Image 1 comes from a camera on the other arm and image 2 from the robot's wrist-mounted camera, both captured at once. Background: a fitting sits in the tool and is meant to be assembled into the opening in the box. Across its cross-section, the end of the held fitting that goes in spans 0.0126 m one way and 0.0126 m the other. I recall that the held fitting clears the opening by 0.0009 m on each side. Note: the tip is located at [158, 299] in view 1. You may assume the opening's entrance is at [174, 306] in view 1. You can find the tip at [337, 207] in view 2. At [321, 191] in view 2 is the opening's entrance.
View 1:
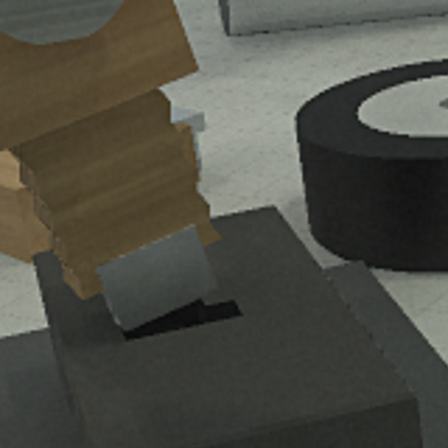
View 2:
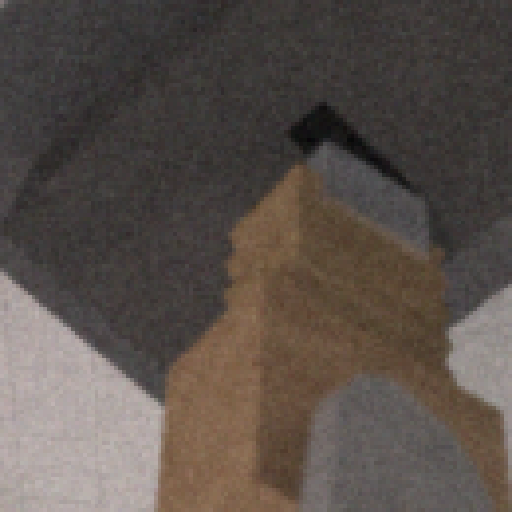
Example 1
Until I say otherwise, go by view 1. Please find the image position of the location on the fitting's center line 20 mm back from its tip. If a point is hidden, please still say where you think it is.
[96, 148]
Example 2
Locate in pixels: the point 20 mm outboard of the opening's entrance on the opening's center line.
[145, 152]
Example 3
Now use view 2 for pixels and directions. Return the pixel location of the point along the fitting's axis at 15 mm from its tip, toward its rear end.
[338, 310]
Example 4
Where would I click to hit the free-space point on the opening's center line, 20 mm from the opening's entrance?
[306, 295]
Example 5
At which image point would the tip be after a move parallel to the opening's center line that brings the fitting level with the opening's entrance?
[338, 199]
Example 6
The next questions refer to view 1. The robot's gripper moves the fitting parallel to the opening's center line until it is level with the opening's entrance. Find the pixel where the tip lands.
[160, 311]
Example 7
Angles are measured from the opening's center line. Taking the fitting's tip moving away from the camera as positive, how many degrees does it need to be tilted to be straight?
4°
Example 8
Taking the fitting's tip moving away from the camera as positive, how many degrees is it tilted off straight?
-4°
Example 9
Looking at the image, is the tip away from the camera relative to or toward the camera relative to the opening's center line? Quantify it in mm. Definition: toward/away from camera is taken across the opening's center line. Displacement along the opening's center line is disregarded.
Toward, 0.8 mm
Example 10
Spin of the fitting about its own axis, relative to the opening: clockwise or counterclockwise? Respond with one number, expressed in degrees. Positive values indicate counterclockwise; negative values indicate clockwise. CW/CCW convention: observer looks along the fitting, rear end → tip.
+7
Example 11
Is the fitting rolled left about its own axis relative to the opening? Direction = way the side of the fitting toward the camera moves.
No
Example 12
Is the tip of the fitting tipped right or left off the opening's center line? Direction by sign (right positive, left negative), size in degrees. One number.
+11
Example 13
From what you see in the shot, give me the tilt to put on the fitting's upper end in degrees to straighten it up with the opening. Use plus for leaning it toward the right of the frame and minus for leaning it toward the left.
11°
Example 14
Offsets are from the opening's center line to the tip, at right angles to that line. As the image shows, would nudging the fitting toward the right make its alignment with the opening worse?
No
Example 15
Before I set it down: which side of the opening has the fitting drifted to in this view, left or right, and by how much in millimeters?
Left, 1.8 millimeters
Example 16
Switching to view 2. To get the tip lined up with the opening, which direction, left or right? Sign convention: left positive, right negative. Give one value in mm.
+1.8
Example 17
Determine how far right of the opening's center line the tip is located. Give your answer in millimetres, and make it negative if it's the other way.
+1.8
